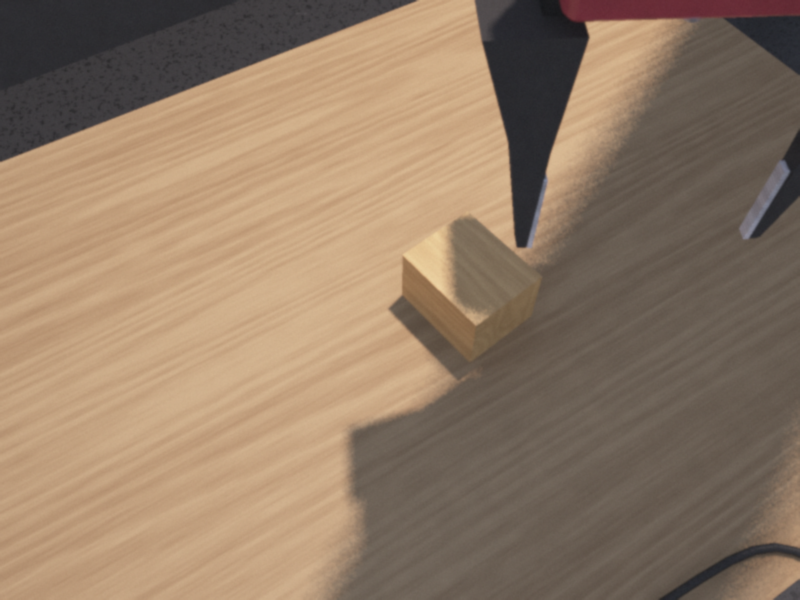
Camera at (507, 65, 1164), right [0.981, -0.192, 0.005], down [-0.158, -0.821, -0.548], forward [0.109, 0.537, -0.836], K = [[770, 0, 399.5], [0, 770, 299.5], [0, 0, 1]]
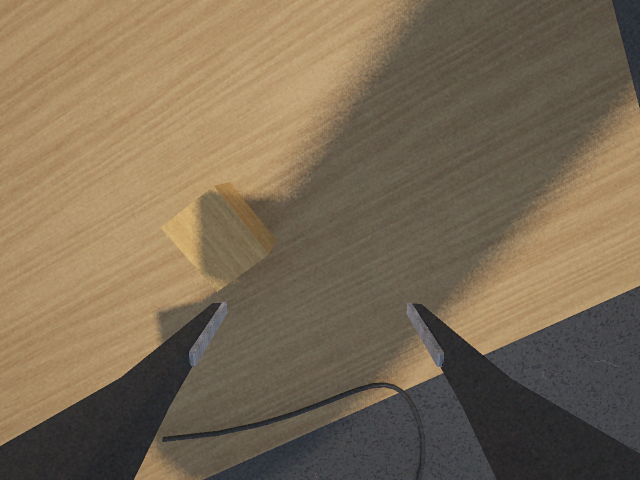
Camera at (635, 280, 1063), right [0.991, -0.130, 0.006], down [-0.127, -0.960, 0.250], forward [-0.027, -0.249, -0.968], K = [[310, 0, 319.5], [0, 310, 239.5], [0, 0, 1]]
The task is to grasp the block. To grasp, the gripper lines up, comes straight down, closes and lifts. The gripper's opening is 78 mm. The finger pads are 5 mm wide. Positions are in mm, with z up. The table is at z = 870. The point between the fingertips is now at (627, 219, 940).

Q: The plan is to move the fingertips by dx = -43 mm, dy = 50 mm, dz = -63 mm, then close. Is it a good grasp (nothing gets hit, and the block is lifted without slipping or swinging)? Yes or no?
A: No

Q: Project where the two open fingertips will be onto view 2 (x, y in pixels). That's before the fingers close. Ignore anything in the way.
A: (168, 190) and (300, 191)

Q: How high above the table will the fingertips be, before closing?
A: 8 mm
